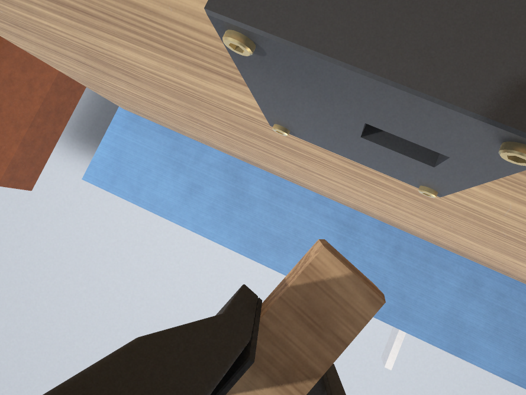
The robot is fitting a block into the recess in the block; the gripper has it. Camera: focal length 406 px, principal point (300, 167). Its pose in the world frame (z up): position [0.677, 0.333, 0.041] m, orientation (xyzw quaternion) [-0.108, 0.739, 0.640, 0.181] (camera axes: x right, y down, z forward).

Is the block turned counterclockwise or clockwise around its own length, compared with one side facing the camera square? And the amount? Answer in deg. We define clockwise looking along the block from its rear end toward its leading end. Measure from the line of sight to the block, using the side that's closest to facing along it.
Clockwise, 15°
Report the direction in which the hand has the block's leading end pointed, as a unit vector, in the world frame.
[-0.31, -0.01, -0.95]
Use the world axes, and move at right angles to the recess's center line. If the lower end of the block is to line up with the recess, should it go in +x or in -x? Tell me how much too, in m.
+x, 0.0002 m
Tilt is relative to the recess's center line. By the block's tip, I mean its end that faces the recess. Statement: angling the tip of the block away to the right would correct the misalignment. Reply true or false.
false
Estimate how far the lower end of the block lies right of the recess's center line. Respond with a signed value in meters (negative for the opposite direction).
0.0002
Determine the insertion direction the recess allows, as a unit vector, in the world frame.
[0.00, 0.00, -1.00]
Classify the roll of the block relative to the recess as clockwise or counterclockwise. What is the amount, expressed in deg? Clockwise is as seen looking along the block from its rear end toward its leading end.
Clockwise, 10°
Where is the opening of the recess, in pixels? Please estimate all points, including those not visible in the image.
(401, 146)
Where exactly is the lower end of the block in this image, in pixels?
(353, 265)
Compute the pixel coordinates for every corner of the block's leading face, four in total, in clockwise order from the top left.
(324, 239), (373, 283), (384, 294), (330, 245)
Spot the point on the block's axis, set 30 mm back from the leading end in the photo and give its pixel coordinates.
(257, 375)
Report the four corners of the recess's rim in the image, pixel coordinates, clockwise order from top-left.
(365, 123), (450, 157), (434, 167), (360, 137)
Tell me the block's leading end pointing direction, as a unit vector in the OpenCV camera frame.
[0.67, -0.74, 0.06]
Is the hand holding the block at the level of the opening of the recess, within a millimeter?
No
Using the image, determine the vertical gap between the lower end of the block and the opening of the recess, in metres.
0.0281 m
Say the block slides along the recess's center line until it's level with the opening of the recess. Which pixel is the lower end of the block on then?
(402, 146)
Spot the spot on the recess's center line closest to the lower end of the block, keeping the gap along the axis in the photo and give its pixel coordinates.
(351, 264)
